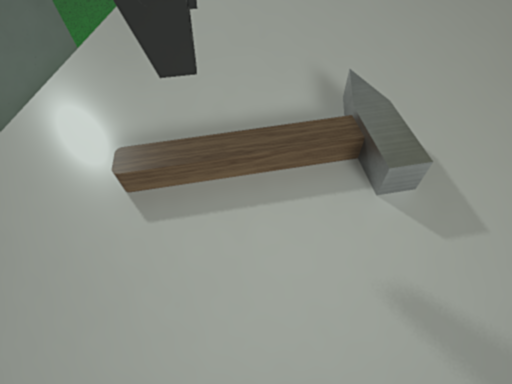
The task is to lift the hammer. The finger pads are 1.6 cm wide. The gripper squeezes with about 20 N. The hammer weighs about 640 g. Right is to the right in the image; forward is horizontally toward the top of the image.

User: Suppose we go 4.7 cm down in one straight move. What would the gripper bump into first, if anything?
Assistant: Nothing
